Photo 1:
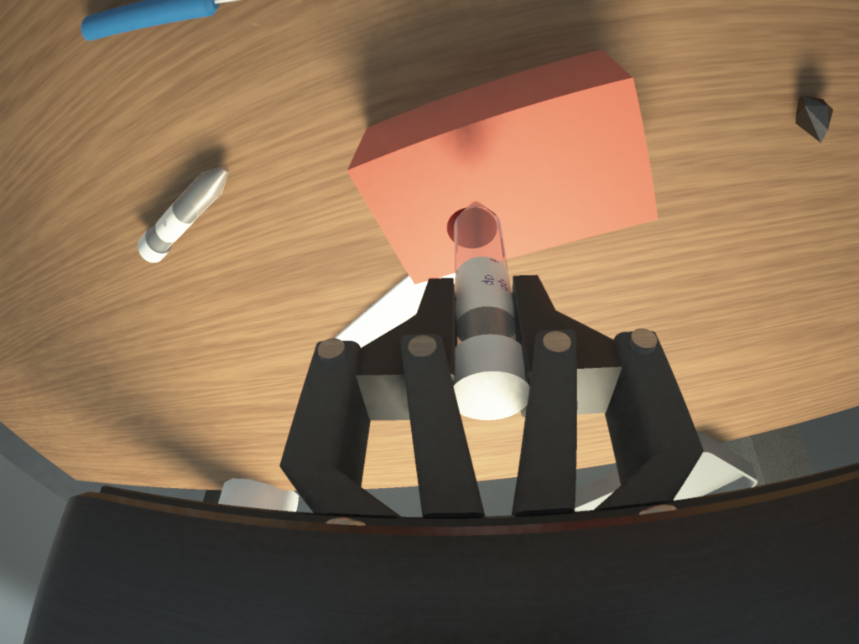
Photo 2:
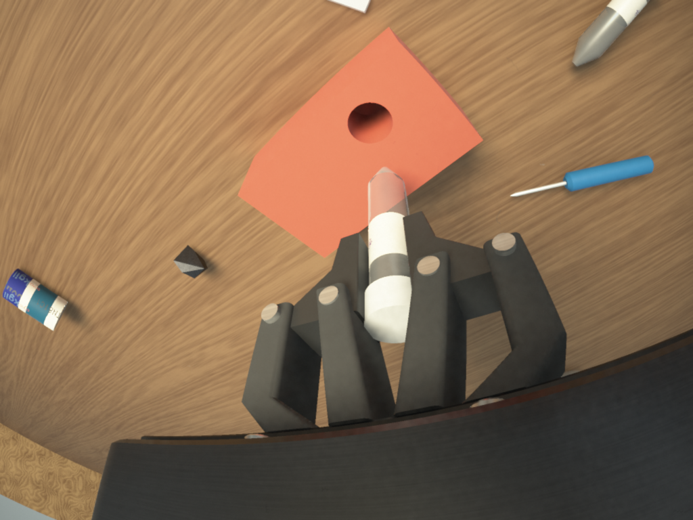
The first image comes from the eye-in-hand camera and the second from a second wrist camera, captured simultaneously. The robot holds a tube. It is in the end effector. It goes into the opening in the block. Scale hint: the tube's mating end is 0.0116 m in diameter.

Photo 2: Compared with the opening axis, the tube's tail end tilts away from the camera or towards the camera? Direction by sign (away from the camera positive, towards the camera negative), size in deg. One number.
1

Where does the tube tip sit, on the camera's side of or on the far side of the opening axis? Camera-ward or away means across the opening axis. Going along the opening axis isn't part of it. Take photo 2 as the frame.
far side

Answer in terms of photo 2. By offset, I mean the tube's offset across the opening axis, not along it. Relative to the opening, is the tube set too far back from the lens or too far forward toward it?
Too far back from the lens, 13 mm.

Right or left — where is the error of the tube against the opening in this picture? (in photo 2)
Right

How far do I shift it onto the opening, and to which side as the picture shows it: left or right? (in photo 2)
3 mm to the left

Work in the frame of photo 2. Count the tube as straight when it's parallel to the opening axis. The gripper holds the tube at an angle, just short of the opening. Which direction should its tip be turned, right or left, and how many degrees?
Left, 2 degrees

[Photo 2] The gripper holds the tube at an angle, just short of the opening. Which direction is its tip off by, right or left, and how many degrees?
Right, 2 degrees

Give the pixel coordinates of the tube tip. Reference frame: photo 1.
(475, 205)

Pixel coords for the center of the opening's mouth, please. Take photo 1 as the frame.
(471, 228)

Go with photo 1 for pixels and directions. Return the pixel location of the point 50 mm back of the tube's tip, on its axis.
(487, 347)

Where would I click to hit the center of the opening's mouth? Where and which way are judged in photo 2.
(370, 123)

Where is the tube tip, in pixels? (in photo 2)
(384, 170)

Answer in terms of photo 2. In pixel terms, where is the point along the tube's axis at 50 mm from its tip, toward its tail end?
(394, 285)

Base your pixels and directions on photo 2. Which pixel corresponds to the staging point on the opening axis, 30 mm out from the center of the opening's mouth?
(375, 166)

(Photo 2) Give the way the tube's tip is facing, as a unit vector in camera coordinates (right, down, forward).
[0.03, -0.71, 0.71]

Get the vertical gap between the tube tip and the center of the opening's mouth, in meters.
0.009 m

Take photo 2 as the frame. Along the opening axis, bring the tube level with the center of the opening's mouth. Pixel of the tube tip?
(382, 157)

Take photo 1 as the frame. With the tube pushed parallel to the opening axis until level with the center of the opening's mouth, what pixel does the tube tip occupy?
(475, 188)

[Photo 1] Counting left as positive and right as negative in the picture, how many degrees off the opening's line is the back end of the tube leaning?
-2°

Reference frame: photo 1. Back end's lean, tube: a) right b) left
a

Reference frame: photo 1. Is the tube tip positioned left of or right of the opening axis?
right

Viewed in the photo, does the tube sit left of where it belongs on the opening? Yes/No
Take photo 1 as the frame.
No
